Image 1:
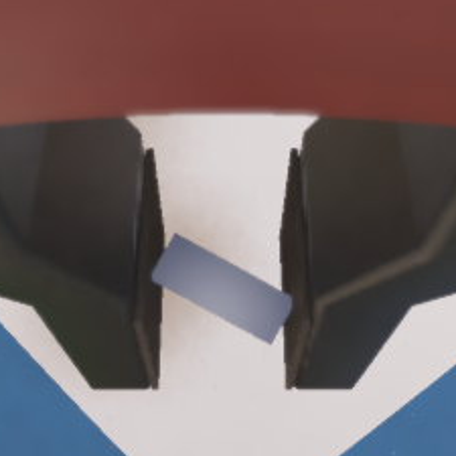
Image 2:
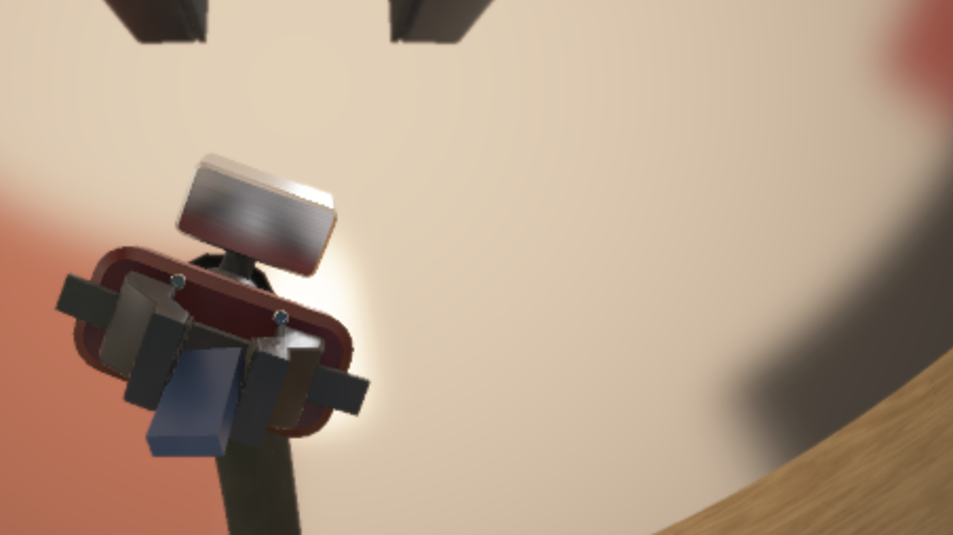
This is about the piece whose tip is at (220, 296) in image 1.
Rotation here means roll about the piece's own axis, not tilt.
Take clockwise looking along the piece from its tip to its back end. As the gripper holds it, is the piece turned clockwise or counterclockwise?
counterclockwise
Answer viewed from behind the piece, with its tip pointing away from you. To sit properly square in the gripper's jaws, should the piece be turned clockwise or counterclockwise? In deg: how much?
counterclockwise, 29°
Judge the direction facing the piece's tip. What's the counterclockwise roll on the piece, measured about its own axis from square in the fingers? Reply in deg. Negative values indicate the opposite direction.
+29
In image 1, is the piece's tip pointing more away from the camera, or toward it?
away
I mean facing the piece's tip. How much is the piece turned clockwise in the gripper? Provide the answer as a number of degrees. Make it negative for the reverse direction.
-29
